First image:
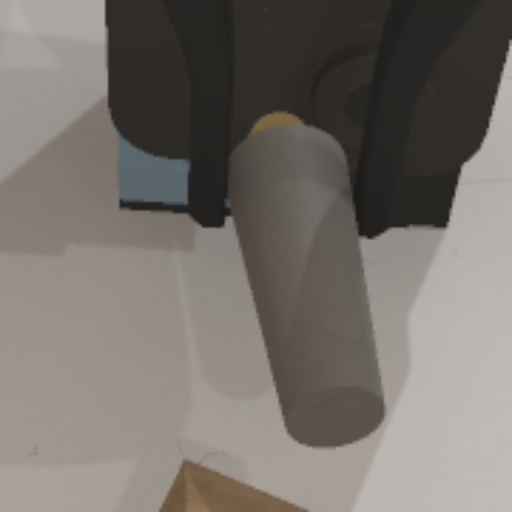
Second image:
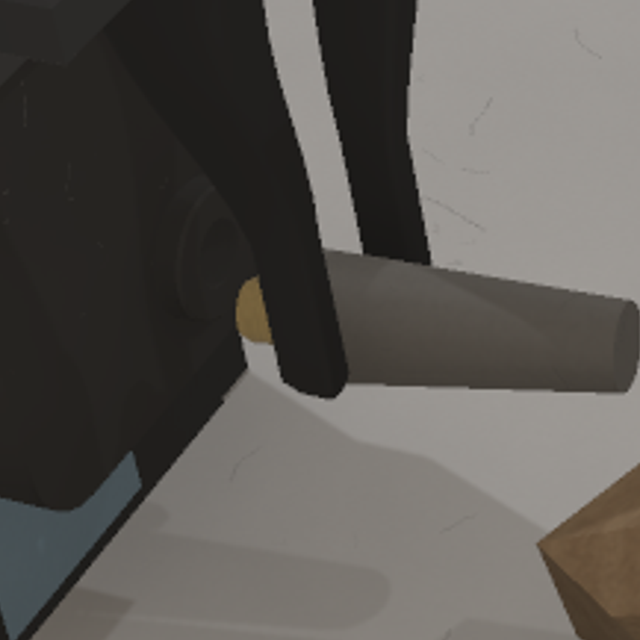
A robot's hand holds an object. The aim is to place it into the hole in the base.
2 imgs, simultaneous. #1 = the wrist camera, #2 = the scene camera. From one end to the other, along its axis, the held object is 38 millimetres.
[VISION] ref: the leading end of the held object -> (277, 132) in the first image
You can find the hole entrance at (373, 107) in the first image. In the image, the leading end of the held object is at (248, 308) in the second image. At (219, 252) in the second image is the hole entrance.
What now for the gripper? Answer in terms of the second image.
Swing the object's tail end 6° down in the image and 6° toward the camera, pivoting on its leading end. Move the object 4.8 mm up in the image and 11.4 mm away from the camera. Then push it straight in.
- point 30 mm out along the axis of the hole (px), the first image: (385, 295)
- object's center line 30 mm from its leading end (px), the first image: (320, 345)
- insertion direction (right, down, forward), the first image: [0.00, -0.72, 0.70]
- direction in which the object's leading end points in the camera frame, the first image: [-0.15, -0.72, 0.68]
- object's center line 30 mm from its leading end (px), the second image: (544, 338)
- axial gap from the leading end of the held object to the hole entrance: 11.0 mm
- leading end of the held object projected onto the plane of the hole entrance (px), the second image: (150, 287)
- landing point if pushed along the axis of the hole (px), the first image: (279, 70)
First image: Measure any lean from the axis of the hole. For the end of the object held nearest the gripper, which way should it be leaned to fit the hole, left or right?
left
